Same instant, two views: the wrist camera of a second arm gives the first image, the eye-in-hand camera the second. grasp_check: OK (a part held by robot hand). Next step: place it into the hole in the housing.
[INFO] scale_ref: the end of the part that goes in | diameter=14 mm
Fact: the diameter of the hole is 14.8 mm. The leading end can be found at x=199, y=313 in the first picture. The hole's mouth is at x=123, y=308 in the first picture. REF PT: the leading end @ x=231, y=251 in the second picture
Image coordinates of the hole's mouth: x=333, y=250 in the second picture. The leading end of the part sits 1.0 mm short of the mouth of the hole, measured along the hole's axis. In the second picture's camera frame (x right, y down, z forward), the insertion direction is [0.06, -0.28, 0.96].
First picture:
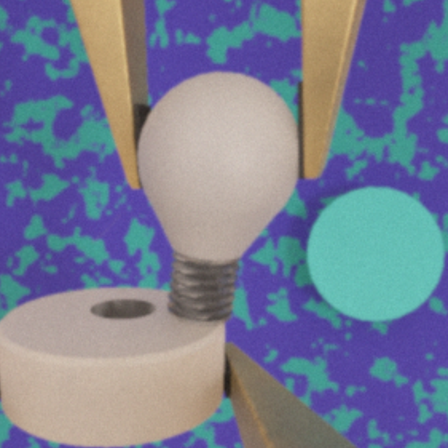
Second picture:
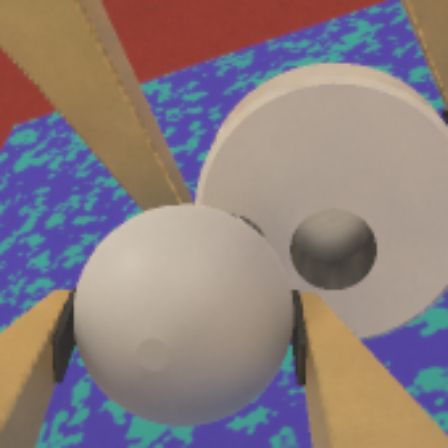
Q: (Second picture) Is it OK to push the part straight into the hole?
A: No. Tilt the part's rear end 7° right and 3° to the far side, pivoting on its leading end. Shift the part 17 mm right and 1 mm to the near side. Then push it straight in.
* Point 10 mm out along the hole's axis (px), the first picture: x=122, y=264
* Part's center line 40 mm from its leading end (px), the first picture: x=223, y=111
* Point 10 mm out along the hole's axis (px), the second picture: x=335, y=271
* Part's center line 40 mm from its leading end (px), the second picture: x=168, y=335
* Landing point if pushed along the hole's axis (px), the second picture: x=231, y=249
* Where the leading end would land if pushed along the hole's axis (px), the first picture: x=199, y=317
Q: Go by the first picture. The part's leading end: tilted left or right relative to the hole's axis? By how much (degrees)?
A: Left, 5°
